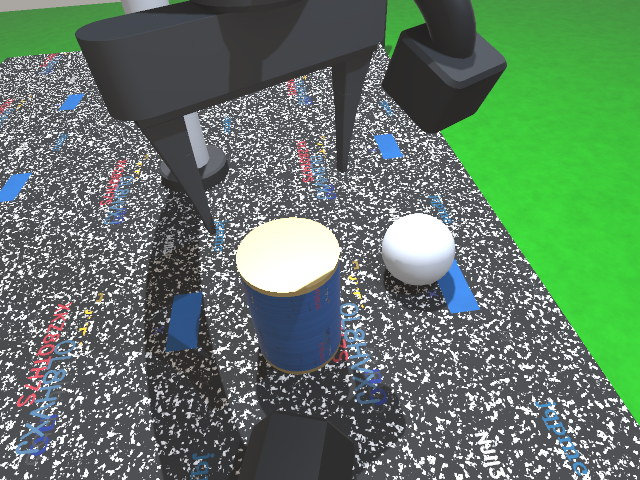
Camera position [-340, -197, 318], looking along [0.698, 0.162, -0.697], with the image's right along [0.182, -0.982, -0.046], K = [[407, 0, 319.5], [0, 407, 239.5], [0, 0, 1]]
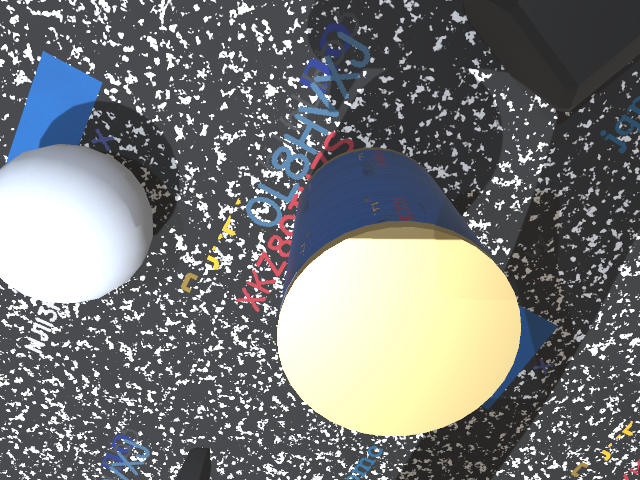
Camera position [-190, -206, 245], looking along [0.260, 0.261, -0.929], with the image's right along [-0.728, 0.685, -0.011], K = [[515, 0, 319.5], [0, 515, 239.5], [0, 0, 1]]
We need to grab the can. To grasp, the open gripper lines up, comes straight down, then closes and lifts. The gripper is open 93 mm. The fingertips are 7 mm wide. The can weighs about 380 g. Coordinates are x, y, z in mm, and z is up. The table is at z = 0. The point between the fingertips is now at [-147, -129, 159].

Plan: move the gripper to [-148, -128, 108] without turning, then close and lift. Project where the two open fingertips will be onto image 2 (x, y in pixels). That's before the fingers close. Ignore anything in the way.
[248, 334] and [551, 337]

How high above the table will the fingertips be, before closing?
108 mm

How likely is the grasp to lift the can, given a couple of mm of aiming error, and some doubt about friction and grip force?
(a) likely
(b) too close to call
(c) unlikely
b
